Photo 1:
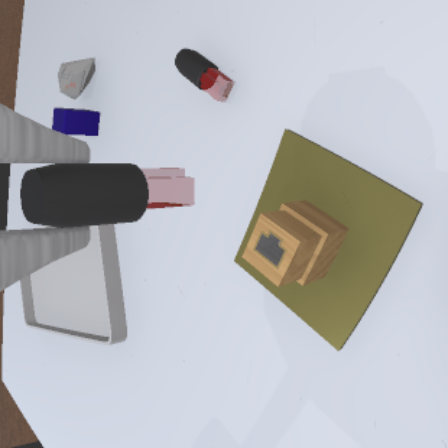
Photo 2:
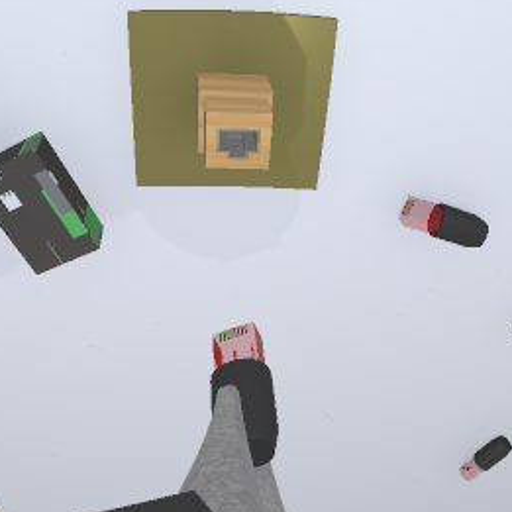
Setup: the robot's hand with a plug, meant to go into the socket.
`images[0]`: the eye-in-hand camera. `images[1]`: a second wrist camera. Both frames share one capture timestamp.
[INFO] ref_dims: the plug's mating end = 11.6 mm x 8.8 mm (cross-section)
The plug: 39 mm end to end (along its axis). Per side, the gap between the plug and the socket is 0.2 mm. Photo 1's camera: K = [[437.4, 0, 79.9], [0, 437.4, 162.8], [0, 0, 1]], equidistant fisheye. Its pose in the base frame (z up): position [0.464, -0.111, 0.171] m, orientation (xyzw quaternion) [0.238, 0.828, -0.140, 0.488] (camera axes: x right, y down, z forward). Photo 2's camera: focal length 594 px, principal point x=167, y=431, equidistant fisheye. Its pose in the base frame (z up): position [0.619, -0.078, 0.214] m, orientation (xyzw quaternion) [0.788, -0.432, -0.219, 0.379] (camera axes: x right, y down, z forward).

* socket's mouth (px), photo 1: x=269, y=249
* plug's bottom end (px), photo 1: x=178, y=190
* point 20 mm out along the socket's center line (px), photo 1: x=235, y=257
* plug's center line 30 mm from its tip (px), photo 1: x=71, y=195
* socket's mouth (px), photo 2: x=238, y=141
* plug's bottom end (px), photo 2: x=237, y=335
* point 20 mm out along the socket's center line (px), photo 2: x=243, y=168
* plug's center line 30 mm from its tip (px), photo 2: x=244, y=423
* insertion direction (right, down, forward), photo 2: [0.02, -0.79, 0.62]
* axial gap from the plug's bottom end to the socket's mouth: 60.2 mm
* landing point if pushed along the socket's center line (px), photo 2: x=225, y=217
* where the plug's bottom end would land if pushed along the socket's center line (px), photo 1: x=306, y=182
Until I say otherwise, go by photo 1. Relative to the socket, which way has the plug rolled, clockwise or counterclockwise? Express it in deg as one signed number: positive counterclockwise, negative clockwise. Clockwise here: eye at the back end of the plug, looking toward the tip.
25
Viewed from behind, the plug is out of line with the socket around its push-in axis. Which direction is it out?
Counterclockwise
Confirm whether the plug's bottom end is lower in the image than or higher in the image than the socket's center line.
higher
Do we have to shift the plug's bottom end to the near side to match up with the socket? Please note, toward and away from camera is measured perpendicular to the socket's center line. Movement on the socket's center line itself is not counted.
no
